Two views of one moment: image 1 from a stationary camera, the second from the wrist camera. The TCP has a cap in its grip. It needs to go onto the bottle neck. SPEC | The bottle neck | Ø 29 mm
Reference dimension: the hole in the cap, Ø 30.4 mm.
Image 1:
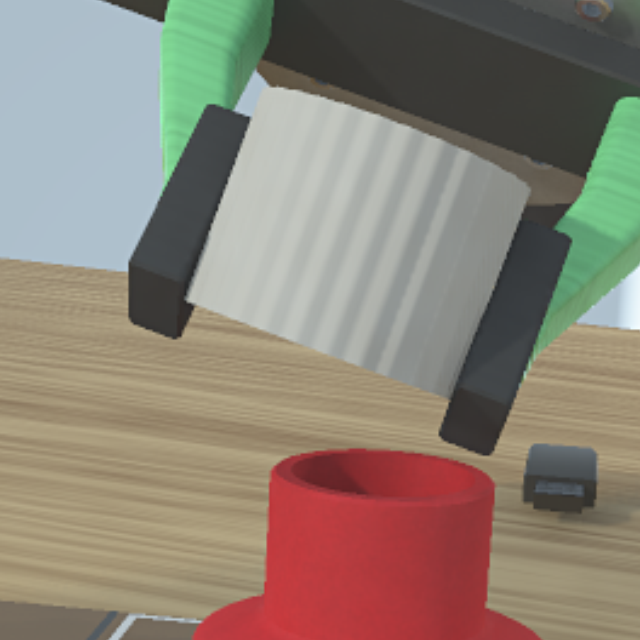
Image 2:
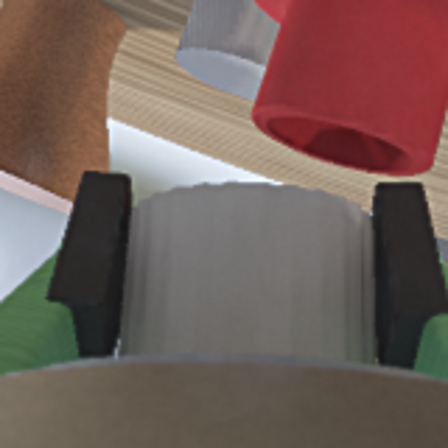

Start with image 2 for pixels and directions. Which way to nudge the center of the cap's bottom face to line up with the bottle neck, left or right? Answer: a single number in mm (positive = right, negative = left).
9.1
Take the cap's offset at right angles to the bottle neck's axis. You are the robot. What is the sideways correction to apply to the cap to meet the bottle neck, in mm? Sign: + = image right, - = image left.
+9.1 mm
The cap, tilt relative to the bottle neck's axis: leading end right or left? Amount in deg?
15.8° left
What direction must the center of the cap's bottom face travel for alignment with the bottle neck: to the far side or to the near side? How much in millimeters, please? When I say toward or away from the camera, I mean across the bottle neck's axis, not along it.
1.0 mm to the near side
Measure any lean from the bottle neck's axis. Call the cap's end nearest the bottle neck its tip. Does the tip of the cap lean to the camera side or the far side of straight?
It leans to the far side, by 12.0°.
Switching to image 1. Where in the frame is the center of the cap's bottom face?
(318, 350)
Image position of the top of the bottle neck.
(383, 473)
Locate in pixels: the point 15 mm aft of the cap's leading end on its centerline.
(360, 238)
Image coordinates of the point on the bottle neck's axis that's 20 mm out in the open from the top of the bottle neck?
(392, 319)
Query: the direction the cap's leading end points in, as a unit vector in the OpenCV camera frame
[-0.35, 0.94, 0.05]
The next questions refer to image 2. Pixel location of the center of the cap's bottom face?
(251, 225)
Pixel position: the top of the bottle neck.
(339, 146)
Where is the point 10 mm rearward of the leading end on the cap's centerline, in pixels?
(249, 289)
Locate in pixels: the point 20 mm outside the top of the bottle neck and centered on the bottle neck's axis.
(301, 271)
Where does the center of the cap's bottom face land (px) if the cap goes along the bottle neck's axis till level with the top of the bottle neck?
(282, 130)
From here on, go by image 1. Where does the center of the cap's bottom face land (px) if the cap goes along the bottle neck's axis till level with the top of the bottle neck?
(312, 469)
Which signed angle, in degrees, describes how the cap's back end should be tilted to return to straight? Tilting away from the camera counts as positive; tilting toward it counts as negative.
-9.9°
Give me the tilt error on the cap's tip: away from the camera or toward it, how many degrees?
Toward the camera, 9.9°
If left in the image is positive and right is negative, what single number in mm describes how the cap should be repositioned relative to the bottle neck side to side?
-9.1 mm
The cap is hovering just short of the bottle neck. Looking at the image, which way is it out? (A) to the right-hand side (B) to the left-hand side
B
